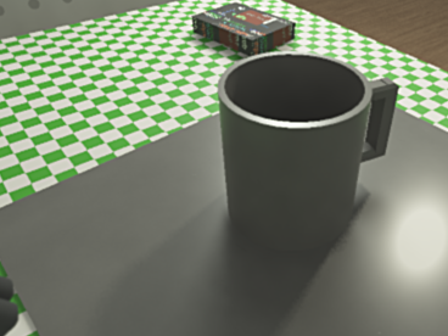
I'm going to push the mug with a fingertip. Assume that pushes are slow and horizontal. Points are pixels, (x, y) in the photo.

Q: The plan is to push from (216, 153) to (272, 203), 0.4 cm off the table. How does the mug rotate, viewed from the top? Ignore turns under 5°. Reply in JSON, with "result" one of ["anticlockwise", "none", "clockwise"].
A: {"result": "anticlockwise"}
